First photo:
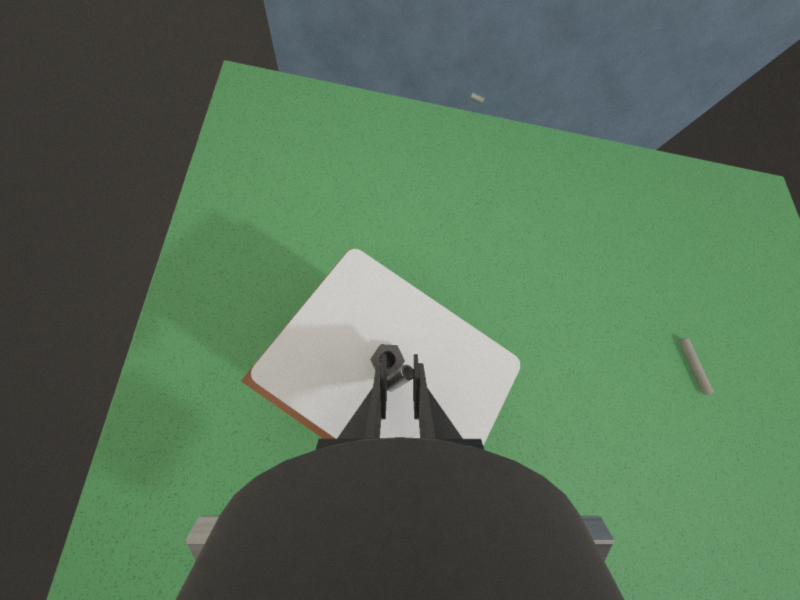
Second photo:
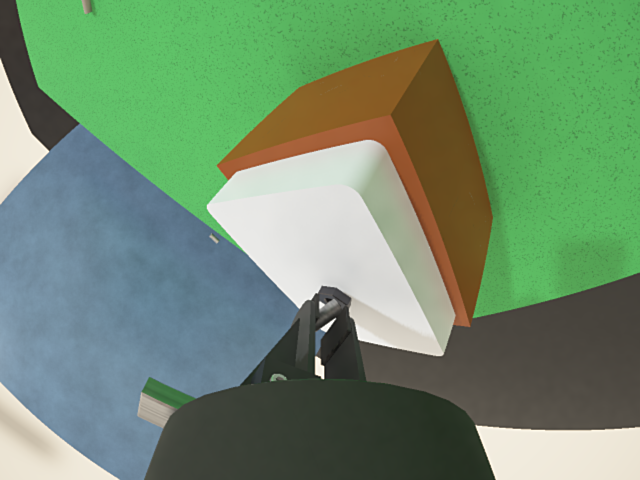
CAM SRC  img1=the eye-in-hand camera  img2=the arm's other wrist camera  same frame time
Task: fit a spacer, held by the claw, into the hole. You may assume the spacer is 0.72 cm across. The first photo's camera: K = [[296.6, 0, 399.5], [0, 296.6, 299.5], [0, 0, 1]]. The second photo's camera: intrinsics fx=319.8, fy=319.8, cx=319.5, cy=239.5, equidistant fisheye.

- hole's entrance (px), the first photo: [388, 359]
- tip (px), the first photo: [389, 384]
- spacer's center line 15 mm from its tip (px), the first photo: [407, 372]
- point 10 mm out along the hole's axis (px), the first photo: [391, 357]
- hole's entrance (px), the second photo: [332, 303]
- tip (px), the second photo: [338, 305]
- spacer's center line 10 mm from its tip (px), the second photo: [319, 319]
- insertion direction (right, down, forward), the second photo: [0.45, -0.74, 0.50]
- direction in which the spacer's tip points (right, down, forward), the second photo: [0.82, -0.54, 0.20]
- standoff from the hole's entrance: 4.1 mm
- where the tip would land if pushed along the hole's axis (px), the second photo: [342, 297]
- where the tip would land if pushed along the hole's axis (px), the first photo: [388, 384]
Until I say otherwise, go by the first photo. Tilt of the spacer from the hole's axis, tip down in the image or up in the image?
down
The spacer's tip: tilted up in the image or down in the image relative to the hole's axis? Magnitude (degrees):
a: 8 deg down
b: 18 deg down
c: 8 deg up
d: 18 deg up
b
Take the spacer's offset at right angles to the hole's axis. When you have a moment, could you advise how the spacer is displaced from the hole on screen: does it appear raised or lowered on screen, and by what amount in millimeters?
Lowered, 11.6 mm
